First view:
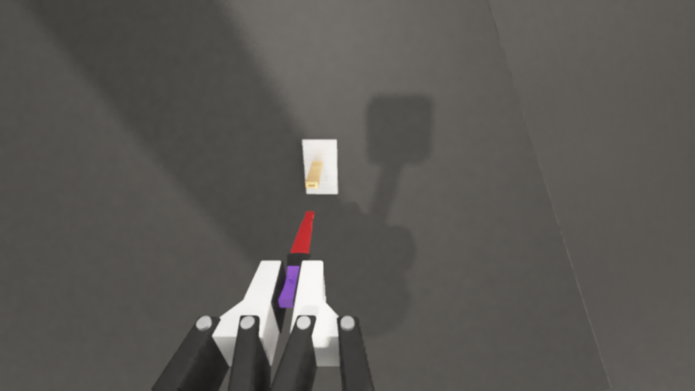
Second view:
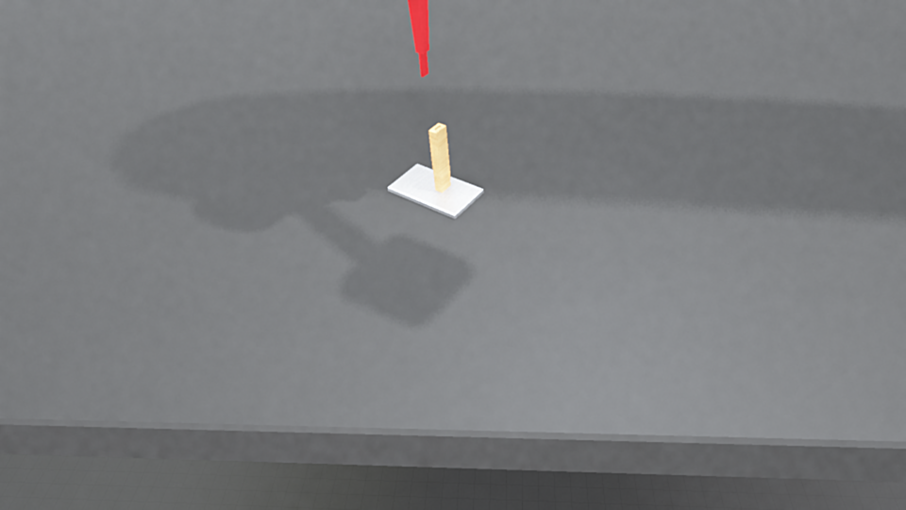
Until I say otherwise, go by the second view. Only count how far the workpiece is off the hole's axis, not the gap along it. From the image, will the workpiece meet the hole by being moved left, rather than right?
No
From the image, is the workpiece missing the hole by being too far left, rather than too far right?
Yes
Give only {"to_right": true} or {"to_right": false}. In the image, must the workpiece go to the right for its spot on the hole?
{"to_right": true}
